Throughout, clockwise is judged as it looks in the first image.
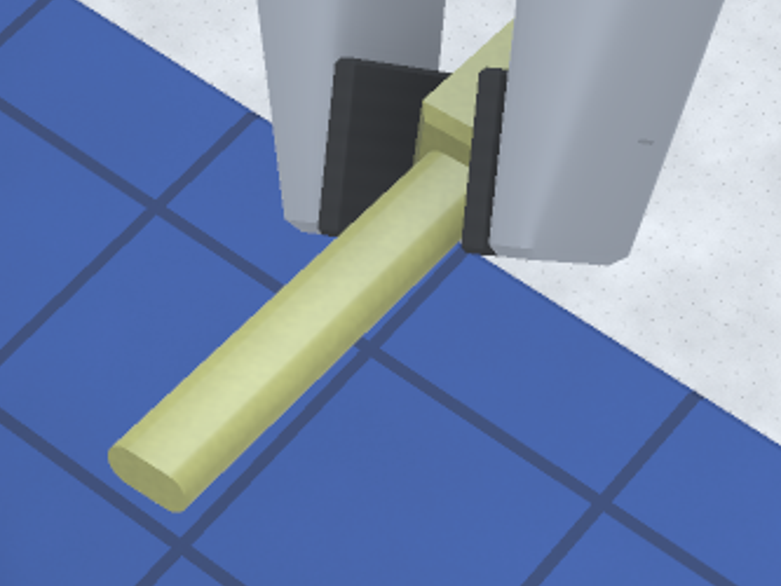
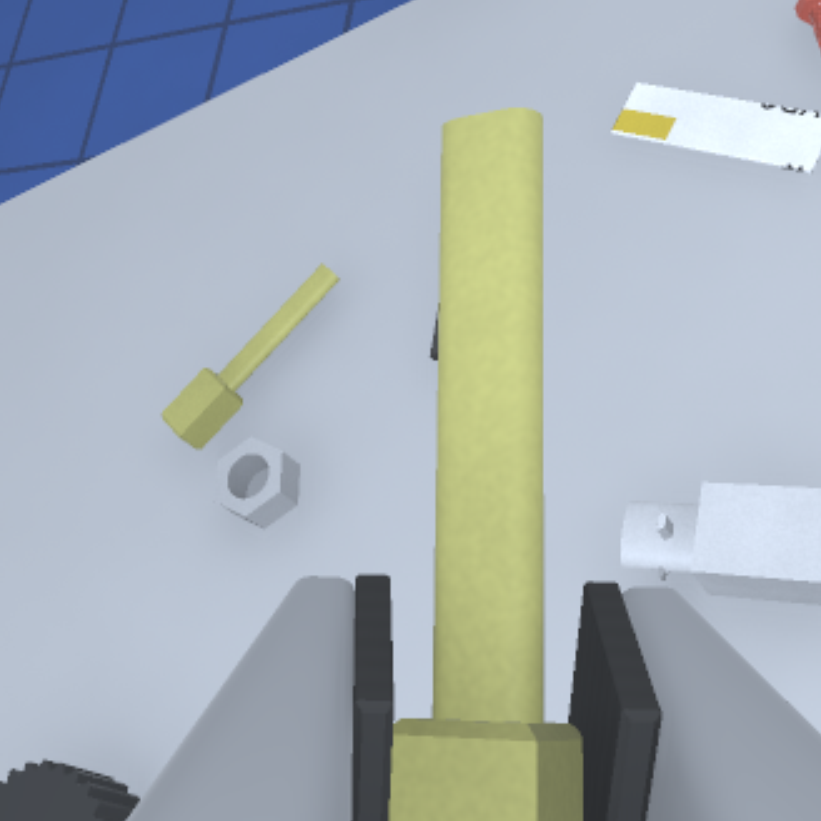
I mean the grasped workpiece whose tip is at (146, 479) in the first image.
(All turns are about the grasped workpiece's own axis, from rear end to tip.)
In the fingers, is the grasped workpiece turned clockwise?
Yes

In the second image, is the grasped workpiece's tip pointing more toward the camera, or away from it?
Away
